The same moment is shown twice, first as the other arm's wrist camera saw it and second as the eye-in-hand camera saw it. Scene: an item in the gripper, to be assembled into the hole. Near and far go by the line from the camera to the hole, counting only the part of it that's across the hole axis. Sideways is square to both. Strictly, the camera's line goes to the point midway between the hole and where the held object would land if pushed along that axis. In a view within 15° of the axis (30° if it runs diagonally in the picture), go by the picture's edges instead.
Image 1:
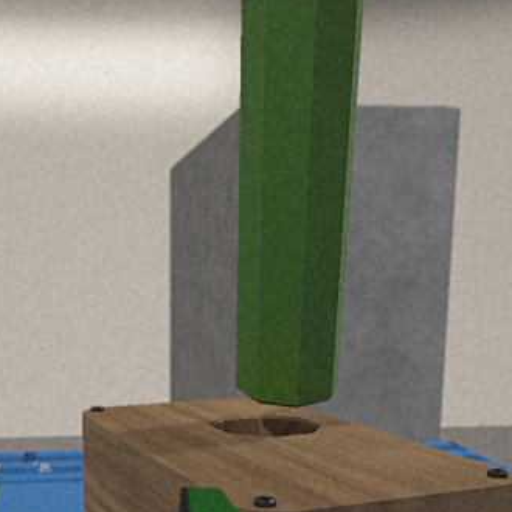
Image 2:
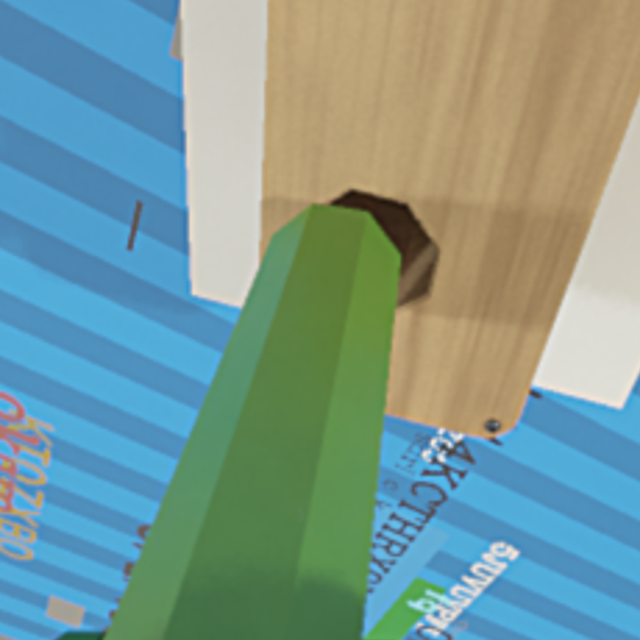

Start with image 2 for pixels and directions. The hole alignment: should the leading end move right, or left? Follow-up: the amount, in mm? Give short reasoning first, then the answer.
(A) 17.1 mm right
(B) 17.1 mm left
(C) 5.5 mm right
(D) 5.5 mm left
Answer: Leading end at (335, 269), hole at (369, 257)
Gap along the axis ≈ 9.6 mm
Pushed straight in, it lands at (346, 243)
Its miss has a component of 27.2 px left
Scale that way ≈ 4.97 px/mm
Offset = 27.2 / 4.97 = 5.5 mm
Final answer: C
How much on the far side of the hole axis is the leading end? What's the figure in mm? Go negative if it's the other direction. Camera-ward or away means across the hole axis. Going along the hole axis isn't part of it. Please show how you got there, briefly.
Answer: Image 2: leading end at (335, 269), hole at (369, 257)
Image 1: leading end at (286, 389), hole at (265, 424)
Let g be the gap along the axis, d the offset away from image 2's camera, and s the offset to the right in image 2
s ≈ -5.5 mm
In image 2 it looks 4.7 mm out along the axis: 0.56 g + 0.83 d + 0.02 s = 4.7
In image 1 it looks 9.6 mm out along the axis: 0.98 g + 0.19 d - 0.06 s = 9.6
Solving: g = 9.6 mm, d = -0.7 mm
Final answer: -0.7
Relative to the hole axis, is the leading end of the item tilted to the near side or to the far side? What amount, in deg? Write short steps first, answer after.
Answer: If it were straight, the item would be seen about 36° from end-on
It's seen about 23° from end-on
Its rear end leans 36 - 23 = 13° to the near side, so its leading end points to the far side
Final answer: 13° to the far side
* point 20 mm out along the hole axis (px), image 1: (267, 350)
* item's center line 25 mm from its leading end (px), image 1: (290, 298)
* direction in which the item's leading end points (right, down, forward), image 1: [0.03, 0.92, 0.39]
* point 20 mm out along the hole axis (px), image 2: (348, 314)
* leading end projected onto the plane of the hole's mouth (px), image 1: (285, 424)
